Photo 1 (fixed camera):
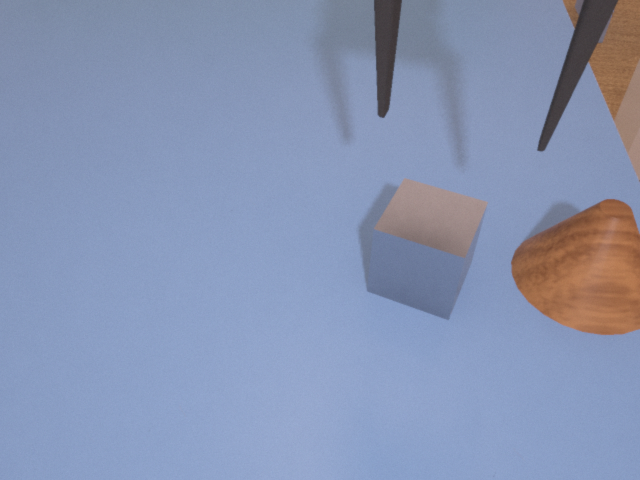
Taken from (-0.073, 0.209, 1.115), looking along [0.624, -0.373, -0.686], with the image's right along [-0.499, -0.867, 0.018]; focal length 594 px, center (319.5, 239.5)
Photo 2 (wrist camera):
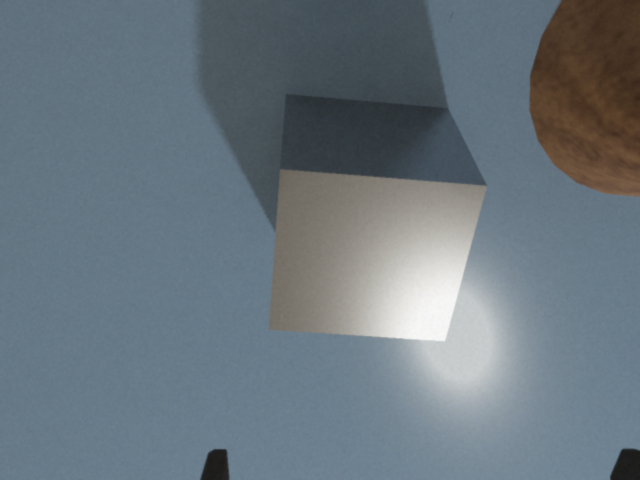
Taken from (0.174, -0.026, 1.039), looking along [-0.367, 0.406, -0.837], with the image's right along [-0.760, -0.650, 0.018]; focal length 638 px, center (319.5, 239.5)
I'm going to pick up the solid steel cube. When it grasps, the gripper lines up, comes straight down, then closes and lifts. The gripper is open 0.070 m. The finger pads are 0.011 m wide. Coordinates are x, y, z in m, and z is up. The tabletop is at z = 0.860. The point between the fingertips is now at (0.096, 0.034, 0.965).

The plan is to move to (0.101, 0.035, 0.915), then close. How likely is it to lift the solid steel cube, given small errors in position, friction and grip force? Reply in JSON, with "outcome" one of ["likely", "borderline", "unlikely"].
{"outcome": "unlikely"}

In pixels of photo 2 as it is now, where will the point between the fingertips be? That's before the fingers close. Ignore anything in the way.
(373, 282)

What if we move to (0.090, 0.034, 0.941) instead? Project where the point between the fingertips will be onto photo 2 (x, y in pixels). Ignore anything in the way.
(423, 378)

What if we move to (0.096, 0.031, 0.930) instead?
(408, 325)
